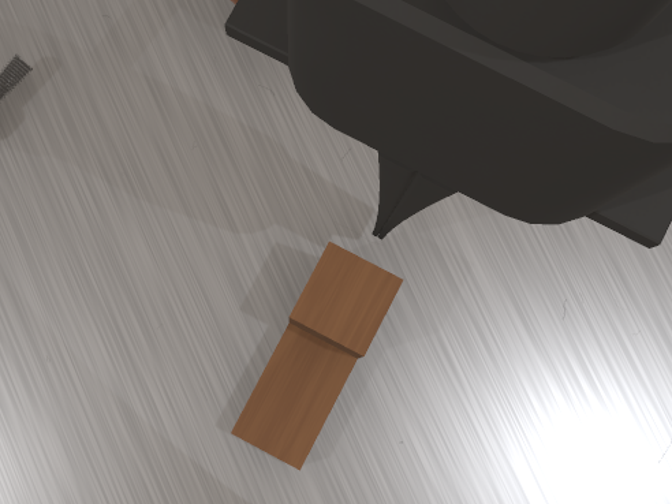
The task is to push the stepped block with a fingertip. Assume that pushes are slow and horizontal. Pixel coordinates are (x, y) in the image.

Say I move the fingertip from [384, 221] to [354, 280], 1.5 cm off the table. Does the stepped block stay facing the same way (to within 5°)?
Yes
